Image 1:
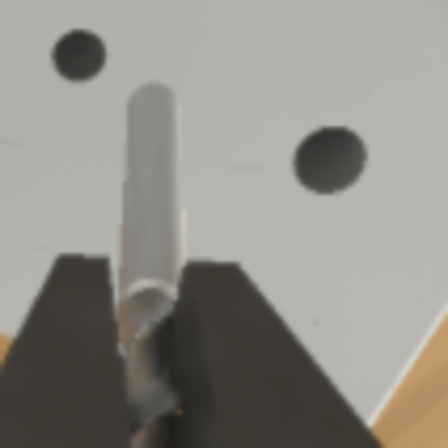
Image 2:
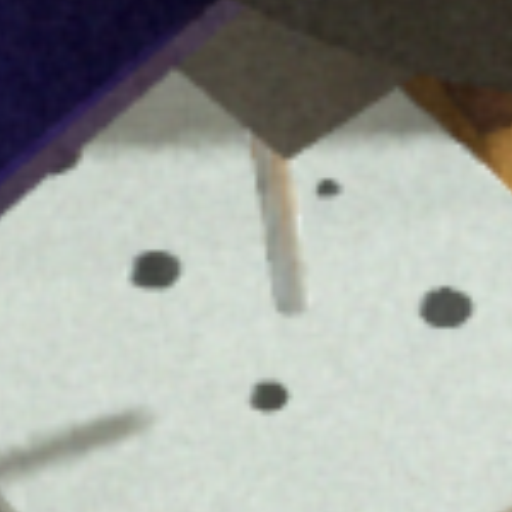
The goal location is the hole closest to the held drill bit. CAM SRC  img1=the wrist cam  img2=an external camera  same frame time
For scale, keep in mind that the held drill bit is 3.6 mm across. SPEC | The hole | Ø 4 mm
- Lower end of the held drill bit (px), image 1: (154, 106)
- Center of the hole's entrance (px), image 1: (79, 56)
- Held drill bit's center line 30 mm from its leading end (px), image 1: (150, 326)
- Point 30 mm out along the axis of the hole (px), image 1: (111, 250)
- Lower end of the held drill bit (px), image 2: (293, 303)
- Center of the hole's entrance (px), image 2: (267, 396)
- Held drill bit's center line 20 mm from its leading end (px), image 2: (273, 161)
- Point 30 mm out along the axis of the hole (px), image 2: (256, 165)
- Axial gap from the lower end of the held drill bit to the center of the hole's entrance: 8.8 mm
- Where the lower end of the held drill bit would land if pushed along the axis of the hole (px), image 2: (295, 367)
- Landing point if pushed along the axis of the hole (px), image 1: (142, 58)

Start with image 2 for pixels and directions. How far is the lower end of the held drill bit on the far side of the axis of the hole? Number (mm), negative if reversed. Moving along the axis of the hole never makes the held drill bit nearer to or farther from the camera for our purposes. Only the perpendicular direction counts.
3.7

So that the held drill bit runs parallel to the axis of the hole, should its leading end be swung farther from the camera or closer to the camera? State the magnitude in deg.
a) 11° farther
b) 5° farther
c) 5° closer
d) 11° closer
c

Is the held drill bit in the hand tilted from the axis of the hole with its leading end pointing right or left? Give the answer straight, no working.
Right

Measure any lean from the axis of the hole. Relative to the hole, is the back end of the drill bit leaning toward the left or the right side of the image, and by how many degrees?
Toward the left side, 4 degrees

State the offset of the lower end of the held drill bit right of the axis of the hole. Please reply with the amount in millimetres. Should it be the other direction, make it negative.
2.8

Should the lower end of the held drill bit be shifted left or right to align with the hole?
Left
